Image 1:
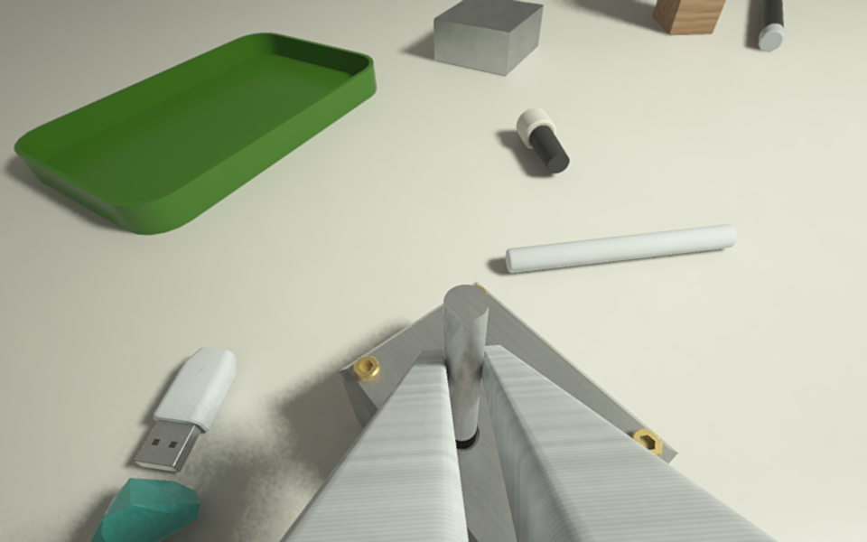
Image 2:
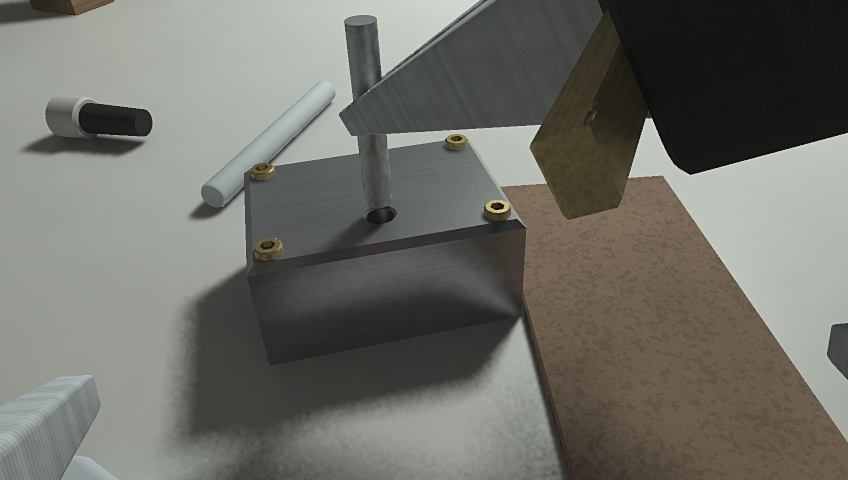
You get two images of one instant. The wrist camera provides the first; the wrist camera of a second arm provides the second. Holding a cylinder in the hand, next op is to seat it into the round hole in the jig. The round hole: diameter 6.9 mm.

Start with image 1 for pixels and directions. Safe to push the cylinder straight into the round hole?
Yes. It's lined up and straight, so slide it straight in.
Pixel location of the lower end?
(461, 425)
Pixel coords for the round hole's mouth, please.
(461, 433)
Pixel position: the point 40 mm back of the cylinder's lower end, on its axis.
(465, 316)
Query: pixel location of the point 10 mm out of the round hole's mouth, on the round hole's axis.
(462, 413)
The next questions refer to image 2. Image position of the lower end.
(378, 200)
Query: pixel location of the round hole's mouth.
(379, 214)
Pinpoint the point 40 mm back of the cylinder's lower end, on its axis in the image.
(362, 37)
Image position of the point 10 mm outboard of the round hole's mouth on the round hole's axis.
(376, 179)
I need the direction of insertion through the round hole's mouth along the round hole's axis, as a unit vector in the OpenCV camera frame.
[0.04, 0.81, 0.59]
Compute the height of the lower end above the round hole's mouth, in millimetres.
4.0 mm
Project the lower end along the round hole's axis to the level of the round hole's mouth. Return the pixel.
(379, 214)
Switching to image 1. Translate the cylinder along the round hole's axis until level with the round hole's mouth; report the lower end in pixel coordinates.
(461, 432)
